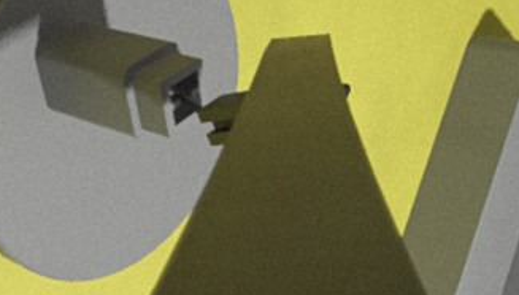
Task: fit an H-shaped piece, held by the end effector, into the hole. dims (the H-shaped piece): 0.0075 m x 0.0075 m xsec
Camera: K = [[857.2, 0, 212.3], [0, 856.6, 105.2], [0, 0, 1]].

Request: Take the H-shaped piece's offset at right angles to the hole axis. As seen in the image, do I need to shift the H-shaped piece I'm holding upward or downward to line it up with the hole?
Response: upward
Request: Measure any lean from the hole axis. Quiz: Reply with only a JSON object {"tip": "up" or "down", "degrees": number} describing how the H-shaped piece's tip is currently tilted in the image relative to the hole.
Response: {"tip": "down", "degrees": 16}
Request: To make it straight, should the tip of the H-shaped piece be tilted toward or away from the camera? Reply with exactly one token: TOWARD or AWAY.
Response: TOWARD
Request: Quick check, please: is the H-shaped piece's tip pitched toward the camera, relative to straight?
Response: No
